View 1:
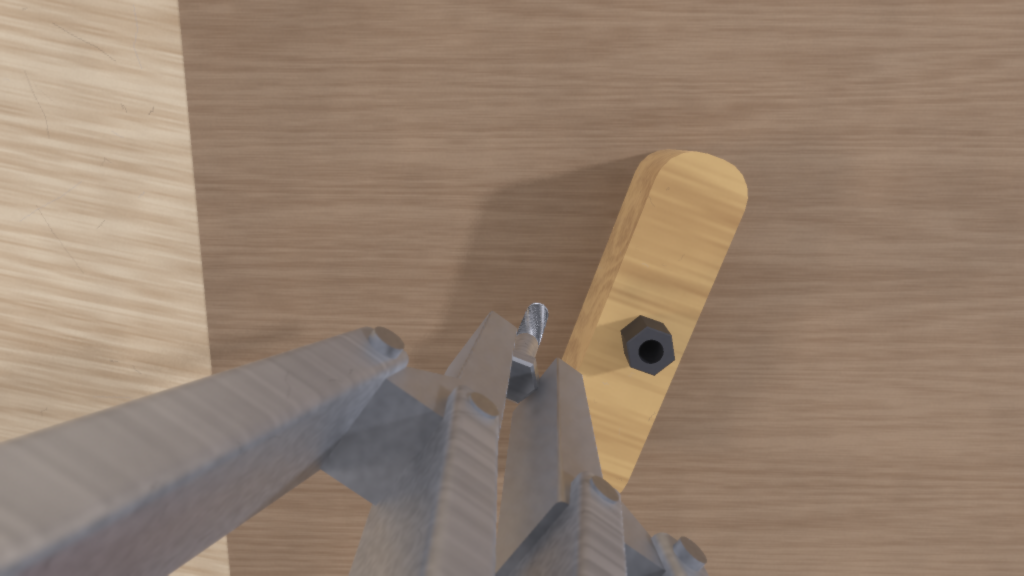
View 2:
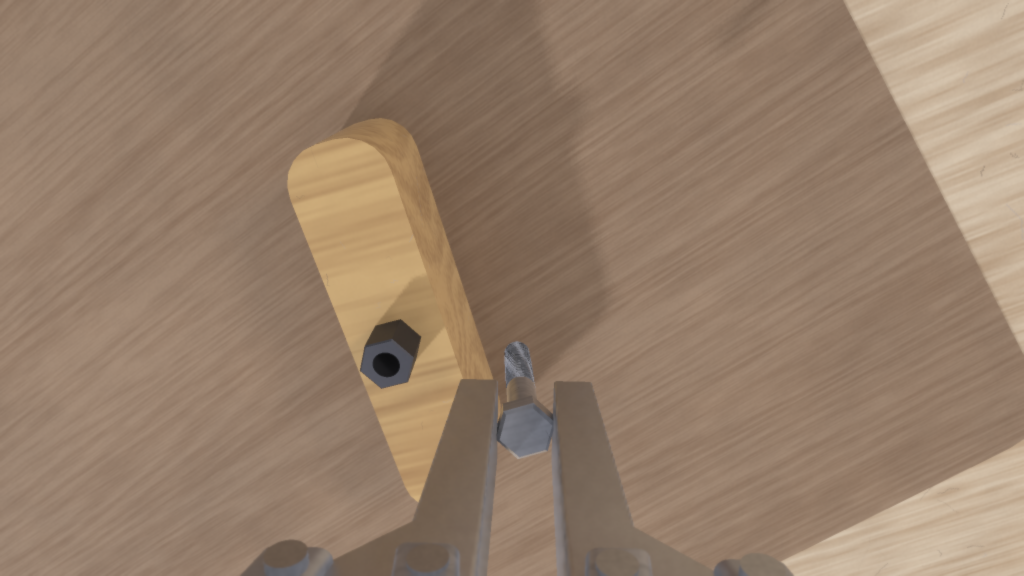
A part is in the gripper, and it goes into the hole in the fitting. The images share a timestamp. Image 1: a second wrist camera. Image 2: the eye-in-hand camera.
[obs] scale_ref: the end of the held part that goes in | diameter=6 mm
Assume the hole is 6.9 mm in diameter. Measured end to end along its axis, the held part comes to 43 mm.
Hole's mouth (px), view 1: (651, 351)
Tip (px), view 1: (537, 313)
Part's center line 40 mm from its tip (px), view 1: (514, 374)
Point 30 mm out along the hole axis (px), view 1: (672, 390)
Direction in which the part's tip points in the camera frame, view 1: [0.15, -0.28, 0.95]
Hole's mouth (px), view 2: (386, 364)
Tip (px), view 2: (516, 353)
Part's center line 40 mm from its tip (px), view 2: (524, 425)
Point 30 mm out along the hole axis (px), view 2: (357, 429)
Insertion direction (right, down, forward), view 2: [0.03, -0.35, 0.94]
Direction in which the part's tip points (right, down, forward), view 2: [-0.03, -0.23, 0.97]
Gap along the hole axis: 8.4 mm
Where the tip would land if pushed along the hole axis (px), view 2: (517, 338)
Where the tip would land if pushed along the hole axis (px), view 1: (537, 305)

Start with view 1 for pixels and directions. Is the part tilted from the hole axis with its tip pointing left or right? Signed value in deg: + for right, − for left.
+7.8

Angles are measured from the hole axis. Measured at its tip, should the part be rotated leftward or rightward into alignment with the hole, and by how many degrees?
Leftward, 7.8°

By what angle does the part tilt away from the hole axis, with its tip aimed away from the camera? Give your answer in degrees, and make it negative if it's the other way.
-1.6

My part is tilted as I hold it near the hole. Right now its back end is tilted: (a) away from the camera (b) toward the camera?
a

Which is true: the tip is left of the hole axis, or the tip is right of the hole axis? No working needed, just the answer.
Left

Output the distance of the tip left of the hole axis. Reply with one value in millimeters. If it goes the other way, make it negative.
+25.5

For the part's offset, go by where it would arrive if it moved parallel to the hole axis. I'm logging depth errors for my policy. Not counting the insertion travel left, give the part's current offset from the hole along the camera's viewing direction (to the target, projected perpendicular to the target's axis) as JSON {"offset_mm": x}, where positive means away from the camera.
{"offset_mm": -21.8}

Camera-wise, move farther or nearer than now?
Farther
